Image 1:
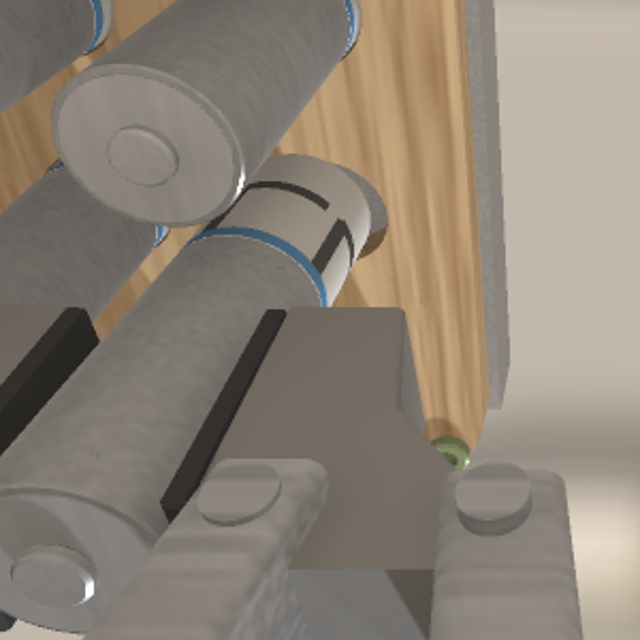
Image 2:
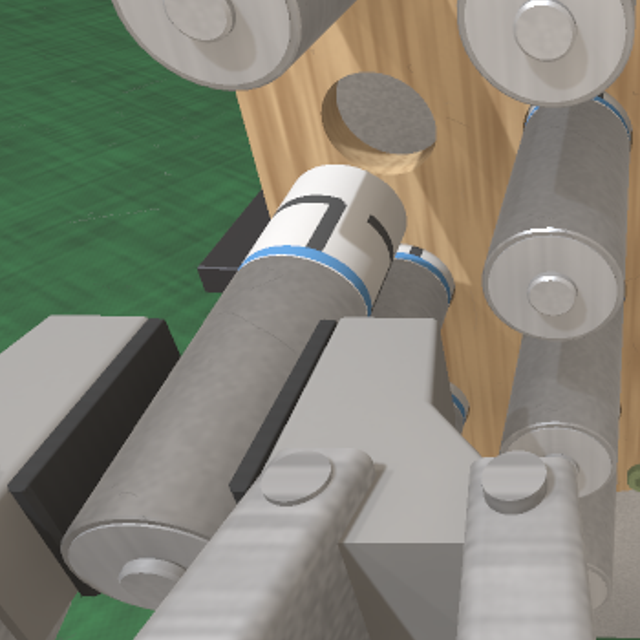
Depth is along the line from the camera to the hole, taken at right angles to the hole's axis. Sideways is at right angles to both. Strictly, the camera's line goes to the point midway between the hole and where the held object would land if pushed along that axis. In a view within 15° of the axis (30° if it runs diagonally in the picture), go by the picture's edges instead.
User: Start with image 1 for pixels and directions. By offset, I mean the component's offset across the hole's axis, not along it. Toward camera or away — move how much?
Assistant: 6.8 mm away from the camera.

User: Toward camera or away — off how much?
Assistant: 6.8 mm toward the camera.

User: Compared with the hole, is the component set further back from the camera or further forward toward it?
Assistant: Further forward

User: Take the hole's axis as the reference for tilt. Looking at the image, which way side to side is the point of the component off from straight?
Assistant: Right

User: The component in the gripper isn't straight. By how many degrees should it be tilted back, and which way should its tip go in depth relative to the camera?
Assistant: 2.7°, tip toward the camera
